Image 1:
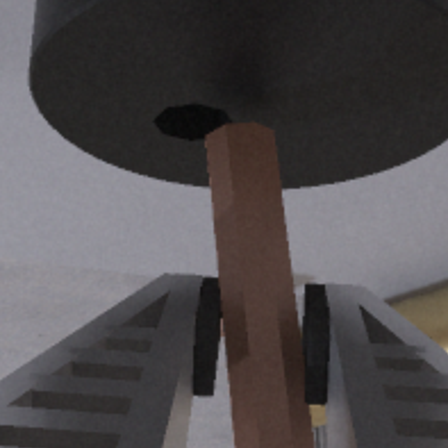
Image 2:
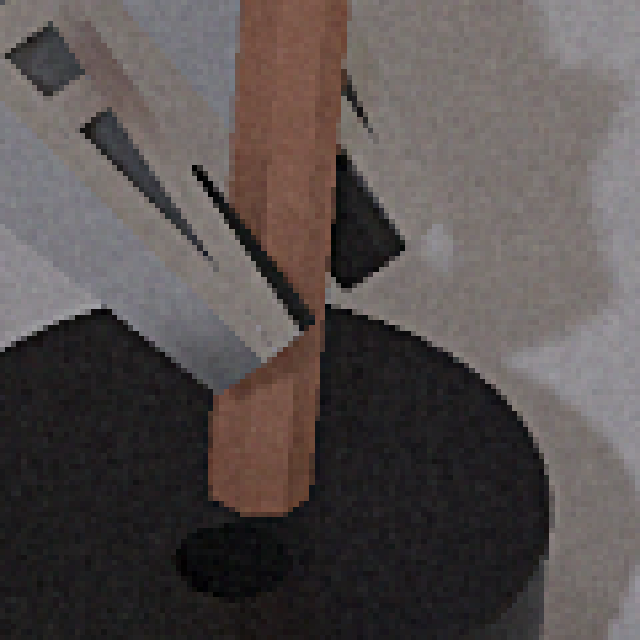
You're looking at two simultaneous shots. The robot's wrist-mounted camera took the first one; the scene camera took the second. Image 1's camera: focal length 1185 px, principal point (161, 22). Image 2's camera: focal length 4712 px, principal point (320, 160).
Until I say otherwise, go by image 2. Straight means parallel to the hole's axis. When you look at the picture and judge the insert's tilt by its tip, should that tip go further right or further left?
The tip should go further right.

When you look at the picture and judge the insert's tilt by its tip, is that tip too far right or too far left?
The tip is too far left.

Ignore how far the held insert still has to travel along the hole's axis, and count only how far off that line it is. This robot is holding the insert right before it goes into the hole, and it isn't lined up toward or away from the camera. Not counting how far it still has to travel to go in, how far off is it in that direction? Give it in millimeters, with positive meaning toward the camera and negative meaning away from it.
-6.2 mm

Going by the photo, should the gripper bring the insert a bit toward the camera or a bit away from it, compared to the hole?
A bit toward the camera, 6.2 mm.

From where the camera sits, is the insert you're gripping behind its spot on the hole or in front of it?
Behind

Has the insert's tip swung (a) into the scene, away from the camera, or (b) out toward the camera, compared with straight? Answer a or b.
b

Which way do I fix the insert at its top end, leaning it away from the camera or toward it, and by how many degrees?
Toward the camera, 5°

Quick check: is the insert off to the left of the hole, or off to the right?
It's off to the right.

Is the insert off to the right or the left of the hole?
It's off to the right.

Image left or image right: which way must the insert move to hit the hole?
Image left
